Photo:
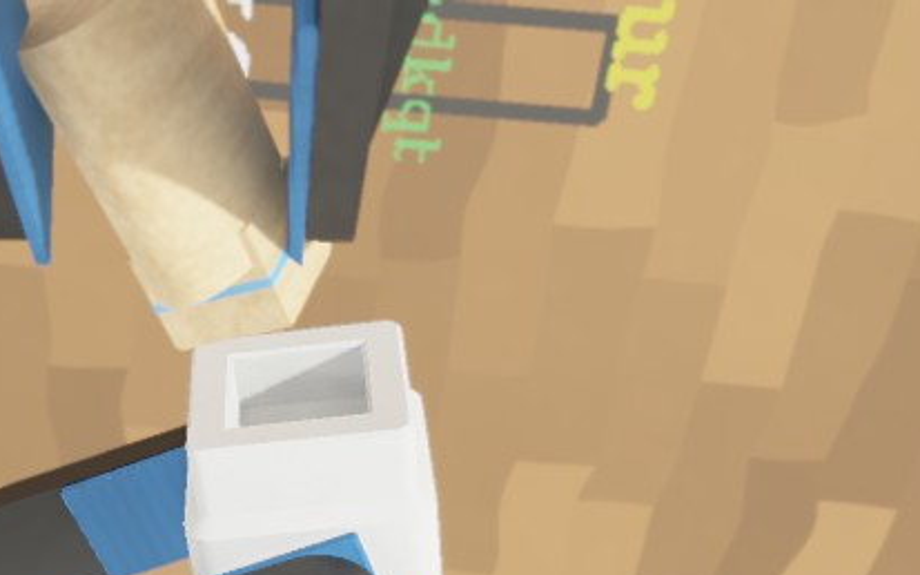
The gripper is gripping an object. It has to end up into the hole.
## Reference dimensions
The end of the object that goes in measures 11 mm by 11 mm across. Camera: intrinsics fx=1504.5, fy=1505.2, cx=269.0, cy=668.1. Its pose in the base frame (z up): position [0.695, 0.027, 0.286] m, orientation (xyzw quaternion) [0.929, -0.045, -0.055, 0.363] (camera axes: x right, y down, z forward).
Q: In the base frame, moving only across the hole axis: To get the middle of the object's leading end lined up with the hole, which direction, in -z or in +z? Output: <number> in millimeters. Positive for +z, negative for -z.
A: -8.4
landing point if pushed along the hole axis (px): (275, 432)
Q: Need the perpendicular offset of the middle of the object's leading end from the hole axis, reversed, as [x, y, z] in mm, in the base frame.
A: [1.5, -0.2, -8.4]
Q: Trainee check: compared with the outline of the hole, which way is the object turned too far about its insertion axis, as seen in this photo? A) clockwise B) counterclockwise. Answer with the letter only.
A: A
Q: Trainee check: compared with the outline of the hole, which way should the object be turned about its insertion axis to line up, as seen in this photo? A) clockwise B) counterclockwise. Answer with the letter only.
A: B
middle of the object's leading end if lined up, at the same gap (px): (281, 254)
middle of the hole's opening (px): (297, 382)
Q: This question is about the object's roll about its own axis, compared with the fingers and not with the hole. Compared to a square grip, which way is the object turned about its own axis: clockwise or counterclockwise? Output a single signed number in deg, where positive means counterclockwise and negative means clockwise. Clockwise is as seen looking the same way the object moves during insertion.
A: -20
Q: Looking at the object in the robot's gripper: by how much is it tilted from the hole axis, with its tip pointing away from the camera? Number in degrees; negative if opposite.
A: -1
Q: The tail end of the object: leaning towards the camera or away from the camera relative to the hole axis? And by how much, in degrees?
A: 1 deg away
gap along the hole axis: 12.9 mm
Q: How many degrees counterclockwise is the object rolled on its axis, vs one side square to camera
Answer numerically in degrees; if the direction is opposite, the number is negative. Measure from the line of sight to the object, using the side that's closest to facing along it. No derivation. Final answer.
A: -32
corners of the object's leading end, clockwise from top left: (224, 279), (329, 253), (292, 326), (183, 350)
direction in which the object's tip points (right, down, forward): [0.41, 0.69, 0.60]
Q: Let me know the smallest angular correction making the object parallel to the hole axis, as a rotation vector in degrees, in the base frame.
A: [-1, 0, -17]
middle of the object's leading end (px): (256, 301)
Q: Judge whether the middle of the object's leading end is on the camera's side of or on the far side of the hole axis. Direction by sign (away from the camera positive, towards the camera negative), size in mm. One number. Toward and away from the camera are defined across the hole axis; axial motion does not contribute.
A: -8.1
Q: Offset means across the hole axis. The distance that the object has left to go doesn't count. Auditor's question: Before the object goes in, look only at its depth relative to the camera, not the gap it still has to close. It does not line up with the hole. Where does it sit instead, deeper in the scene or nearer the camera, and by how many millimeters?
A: Nearer the camera, 8.1 mm
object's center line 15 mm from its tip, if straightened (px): (231, 124)
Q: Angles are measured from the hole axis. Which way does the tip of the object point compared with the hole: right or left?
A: Right
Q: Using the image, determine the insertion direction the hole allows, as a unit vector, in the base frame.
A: [0.00, -1.00, 0.02]
